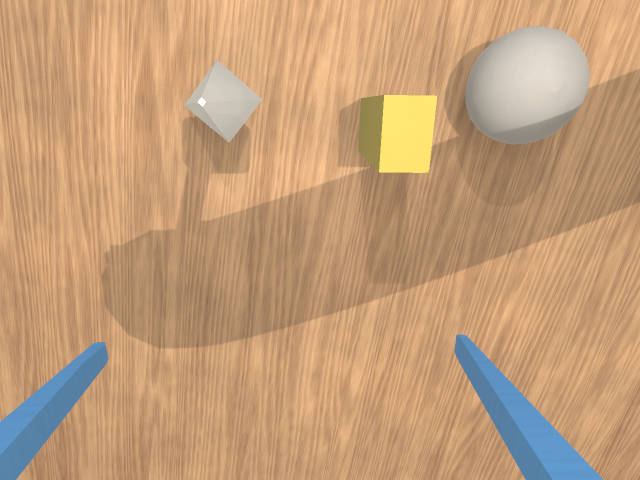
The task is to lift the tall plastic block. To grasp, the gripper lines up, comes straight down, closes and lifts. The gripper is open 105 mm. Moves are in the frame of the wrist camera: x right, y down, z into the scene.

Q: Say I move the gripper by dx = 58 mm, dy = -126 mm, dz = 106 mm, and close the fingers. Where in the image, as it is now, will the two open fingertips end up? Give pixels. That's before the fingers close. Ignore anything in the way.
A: (309, 77) and (491, 75)

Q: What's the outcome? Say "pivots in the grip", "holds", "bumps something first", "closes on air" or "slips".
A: closes on air
